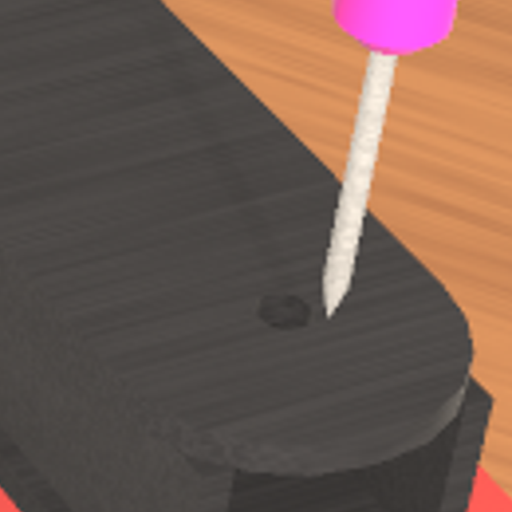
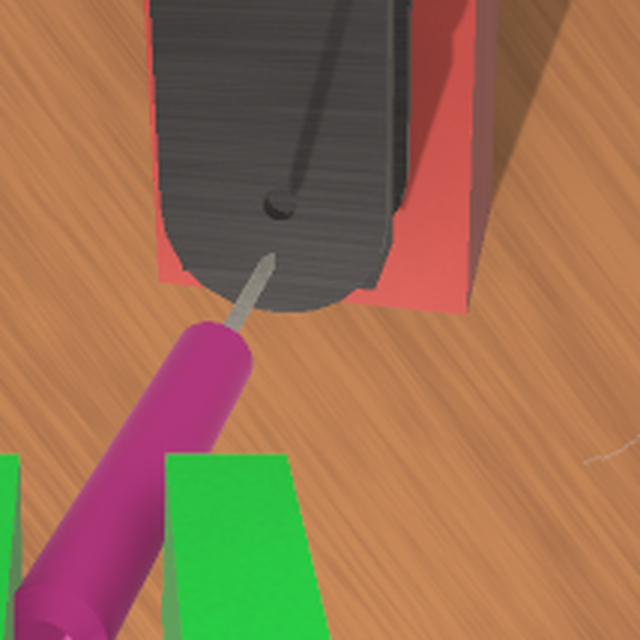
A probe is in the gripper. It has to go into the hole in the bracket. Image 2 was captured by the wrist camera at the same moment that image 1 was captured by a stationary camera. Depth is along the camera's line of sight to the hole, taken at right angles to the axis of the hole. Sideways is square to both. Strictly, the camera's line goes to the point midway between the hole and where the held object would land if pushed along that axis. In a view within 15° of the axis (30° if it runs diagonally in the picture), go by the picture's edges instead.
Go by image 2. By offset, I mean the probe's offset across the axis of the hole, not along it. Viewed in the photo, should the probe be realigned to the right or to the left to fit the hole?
Left
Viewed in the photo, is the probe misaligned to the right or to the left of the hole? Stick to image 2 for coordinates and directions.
Right
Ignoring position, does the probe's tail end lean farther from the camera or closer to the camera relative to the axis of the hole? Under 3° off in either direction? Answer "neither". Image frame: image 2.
neither
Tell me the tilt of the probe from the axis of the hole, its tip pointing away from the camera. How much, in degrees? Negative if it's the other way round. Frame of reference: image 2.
0
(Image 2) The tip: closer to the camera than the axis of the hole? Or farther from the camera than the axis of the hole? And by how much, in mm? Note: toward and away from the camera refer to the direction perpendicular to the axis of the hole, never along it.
5 mm farther
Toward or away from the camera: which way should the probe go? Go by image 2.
Toward the camera
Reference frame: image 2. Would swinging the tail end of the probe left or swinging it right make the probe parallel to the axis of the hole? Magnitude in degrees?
0°
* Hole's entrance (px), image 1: (284, 311)
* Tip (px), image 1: (329, 315)
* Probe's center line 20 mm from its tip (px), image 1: (370, 119)
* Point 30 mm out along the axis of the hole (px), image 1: (343, 18)
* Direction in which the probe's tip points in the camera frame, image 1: [-0.03, 0.77, 0.64]
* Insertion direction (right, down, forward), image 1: [-0.03, 0.77, 0.64]
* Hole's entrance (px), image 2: (279, 204)
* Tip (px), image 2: (273, 254)
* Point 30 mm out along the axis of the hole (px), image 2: (222, 297)
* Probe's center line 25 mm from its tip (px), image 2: (225, 337)
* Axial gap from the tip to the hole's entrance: 4 mm
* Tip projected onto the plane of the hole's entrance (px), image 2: (279, 242)
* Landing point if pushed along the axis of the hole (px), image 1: (321, 351)
